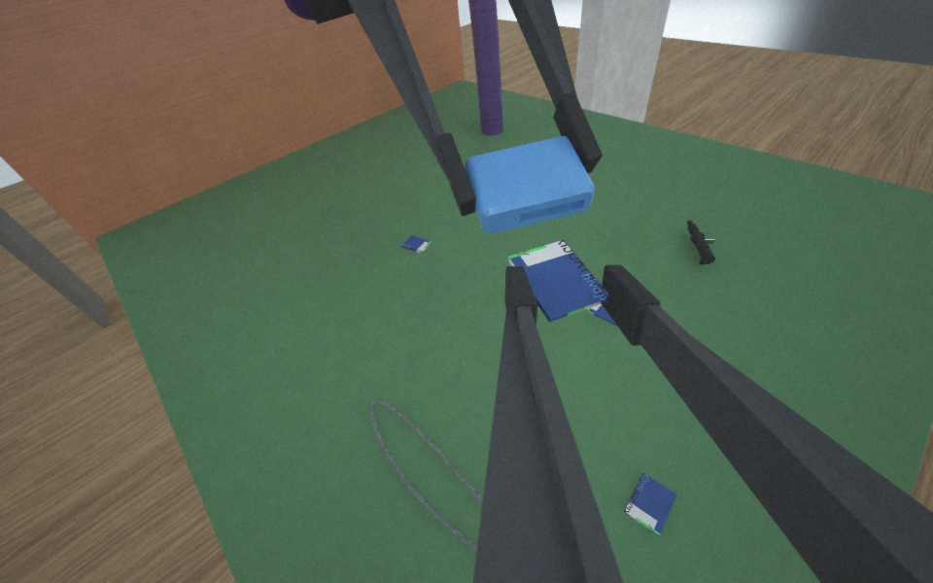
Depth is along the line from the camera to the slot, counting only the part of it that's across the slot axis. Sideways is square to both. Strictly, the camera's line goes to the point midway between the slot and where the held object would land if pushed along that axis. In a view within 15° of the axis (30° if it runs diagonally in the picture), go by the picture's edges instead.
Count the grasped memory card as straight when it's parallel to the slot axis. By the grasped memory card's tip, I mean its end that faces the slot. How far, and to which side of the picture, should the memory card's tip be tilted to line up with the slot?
12° to the right

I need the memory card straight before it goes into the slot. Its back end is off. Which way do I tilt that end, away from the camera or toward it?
Away from the camera.

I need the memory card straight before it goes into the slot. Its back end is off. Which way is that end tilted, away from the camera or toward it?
Toward the camera.

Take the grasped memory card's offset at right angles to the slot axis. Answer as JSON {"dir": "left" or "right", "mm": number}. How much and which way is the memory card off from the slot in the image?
{"dir": "left", "mm": 11.4}

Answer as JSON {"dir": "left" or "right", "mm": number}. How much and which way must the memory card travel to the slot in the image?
{"dir": "right", "mm": 11.4}

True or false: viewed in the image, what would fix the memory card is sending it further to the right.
True

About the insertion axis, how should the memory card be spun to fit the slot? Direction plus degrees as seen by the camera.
CCW 7°
